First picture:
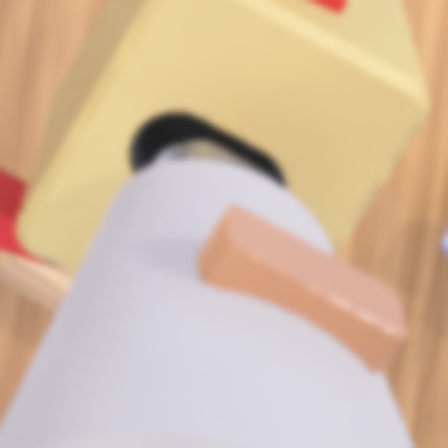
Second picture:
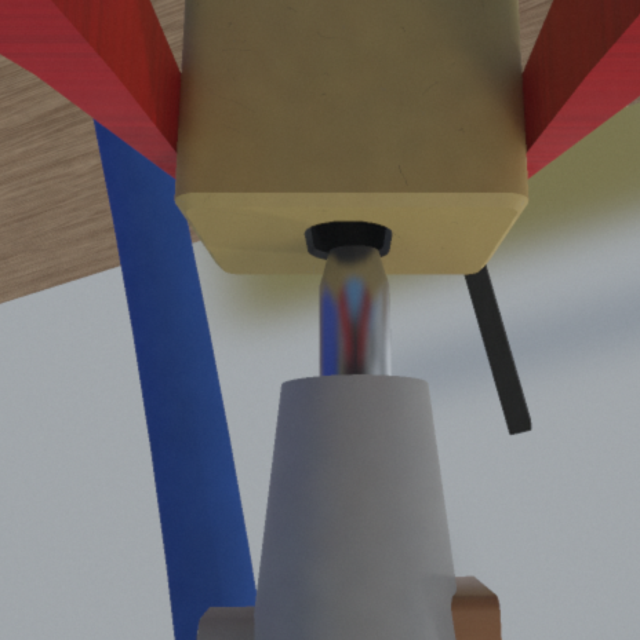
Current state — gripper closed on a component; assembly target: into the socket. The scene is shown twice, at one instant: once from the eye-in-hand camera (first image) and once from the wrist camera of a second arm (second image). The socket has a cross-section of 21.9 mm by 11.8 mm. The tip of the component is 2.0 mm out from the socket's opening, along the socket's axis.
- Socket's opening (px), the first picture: [207, 171]
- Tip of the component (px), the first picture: [221, 179]
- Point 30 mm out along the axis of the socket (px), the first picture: [203, 276]
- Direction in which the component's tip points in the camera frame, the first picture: [0.00, -0.33, 0.94]
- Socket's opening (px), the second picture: [348, 243]
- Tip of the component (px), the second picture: [353, 257]
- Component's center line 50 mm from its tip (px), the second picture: [356, 577]
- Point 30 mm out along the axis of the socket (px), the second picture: [348, 429]
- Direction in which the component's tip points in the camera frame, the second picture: [-0.01, -0.98, 0.21]
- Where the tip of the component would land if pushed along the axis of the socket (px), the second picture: [353, 246]
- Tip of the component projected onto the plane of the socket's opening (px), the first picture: [222, 173]

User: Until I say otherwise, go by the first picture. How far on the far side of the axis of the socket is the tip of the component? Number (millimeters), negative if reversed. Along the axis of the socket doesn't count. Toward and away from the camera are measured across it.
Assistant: 0
